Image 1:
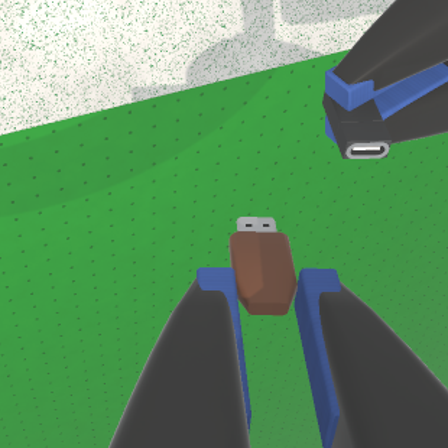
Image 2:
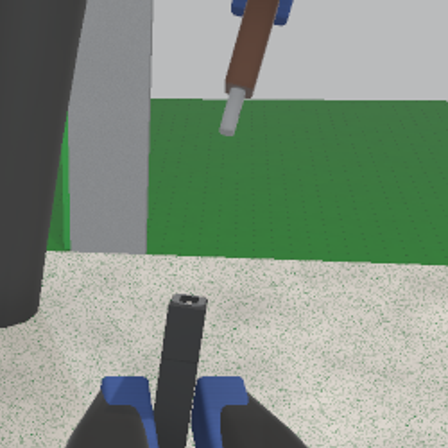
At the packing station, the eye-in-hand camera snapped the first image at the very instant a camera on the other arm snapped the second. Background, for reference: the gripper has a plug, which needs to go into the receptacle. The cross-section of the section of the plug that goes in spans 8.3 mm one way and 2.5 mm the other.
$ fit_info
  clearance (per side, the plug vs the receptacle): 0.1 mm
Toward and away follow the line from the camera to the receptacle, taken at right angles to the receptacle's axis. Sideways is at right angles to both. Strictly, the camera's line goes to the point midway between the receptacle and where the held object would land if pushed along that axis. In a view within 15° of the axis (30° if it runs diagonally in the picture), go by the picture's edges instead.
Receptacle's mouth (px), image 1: (367, 150)
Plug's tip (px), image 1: (255, 221)
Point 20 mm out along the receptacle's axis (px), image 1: (390, 206)
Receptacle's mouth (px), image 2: (189, 299)
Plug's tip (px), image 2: (226, 132)
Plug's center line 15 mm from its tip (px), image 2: (252, 42)
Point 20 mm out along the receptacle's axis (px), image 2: (209, 159)
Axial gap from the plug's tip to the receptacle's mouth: 24.8 mm
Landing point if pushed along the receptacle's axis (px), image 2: (205, 277)
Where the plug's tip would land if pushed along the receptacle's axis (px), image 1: (238, 149)
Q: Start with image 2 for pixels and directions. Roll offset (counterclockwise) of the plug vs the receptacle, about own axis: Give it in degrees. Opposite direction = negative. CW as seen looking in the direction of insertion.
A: 0
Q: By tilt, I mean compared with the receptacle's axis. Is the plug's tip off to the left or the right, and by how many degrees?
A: The left, 8°
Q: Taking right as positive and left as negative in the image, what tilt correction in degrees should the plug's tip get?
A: 8°
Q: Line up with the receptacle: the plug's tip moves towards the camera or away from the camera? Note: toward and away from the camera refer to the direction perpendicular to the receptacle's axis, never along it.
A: Towards
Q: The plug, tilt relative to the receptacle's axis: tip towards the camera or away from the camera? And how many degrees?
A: Towards, 5 degrees
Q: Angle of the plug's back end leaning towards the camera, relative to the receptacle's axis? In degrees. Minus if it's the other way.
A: -5
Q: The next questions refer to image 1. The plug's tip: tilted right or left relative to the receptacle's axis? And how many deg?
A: Right, 2 degrees
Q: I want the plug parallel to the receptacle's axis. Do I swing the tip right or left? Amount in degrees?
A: Left, 2 degrees
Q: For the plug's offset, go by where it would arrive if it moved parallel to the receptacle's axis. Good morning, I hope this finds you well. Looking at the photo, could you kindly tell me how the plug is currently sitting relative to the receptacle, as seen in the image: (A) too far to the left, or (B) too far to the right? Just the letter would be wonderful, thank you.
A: A
